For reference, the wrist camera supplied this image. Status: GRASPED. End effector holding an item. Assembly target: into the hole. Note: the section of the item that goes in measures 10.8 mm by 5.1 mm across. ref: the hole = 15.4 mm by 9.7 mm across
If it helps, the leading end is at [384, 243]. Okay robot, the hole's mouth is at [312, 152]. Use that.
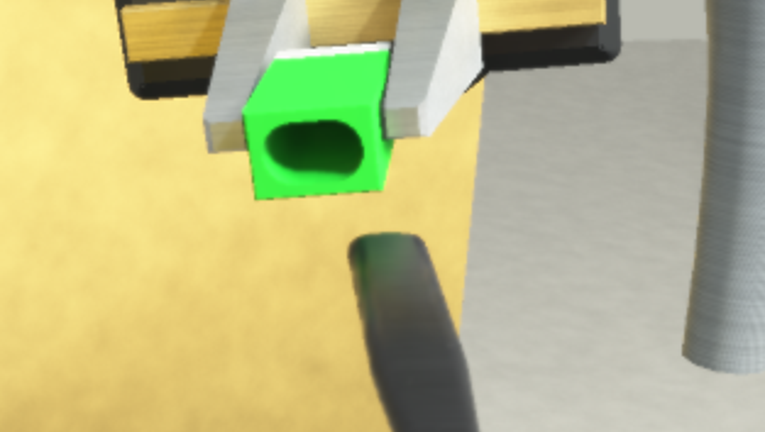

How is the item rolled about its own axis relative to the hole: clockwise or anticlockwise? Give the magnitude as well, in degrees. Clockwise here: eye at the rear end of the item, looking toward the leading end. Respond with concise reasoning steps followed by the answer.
Across its leading end, its midline runs from [360, 243] to [408, 242]
Matched to the hole, that would run from [361, 246] to [408, 240]
So it's rolled about 6° clockwise
Final answer: clockwise, 6 degrees
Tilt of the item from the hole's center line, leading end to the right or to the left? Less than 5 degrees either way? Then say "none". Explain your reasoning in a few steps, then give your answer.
Leading end at [384, 243]
50 mm back along its center line: [424, 389]
If it were straight, that would be at [352, 395]
The difference has a component of 66.9 px to the right
At about 9.38 px/mm, that's 66.9 / 9.38 = 7.1 mm
Its rear end leans asin(7.1 / 50) = 8° that way, so its leading end points to the left
Final answer: left
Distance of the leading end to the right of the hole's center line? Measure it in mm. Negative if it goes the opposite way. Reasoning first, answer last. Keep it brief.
Leading end at [384, 243], hole at [312, 152]
Gap along the axis ≈ 26.8 mm
Pushed straight in, it lands at [396, 185]
Its miss has a component of 90.0 px to the right
Scale that way ≈ 6.67 px/mm
Offset = 90.0 / 6.67 = 13.5 mm
Final answer: 13.5
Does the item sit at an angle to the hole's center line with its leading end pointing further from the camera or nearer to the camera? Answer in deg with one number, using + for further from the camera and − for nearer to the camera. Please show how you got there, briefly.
Leading end at [384, 243]
50 mm back along its center line: [424, 389]
If it were straight, that would be at [352, 395]
The difference has a component of 24.2 px nearer to the camera
At about 8.56 px/mm, that's 24.2 / 8.56 = 2.8 mm
Its rear end leans asin(2.8 / 50) = 3° that way, so its leading end points further from the camera
Final answer: 3
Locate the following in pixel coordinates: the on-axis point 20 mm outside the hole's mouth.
[297, 191]
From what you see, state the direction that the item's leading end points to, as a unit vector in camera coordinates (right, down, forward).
[-0.12, -0.36, 0.93]
